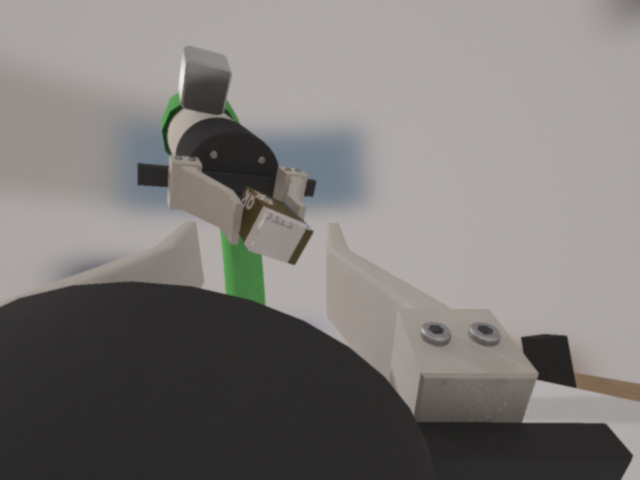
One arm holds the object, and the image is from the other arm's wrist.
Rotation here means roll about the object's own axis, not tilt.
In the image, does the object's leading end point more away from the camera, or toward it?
Toward

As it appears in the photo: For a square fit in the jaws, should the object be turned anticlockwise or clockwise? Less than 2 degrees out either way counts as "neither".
Anticlockwise

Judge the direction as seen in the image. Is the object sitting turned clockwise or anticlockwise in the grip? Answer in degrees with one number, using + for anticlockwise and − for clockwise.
-19

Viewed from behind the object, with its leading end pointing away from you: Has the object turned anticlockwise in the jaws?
Yes
